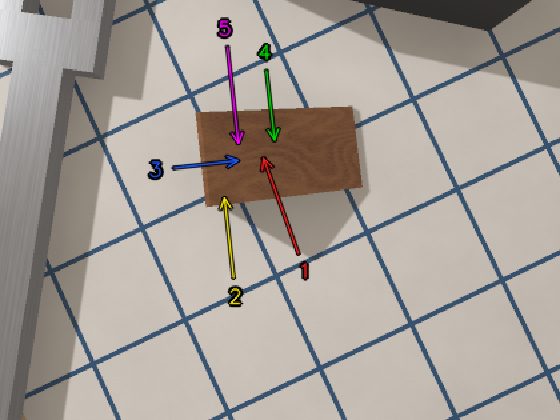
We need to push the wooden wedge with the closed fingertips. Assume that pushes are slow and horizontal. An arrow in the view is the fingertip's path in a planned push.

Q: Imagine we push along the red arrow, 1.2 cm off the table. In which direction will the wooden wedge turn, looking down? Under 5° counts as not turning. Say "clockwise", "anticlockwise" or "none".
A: none
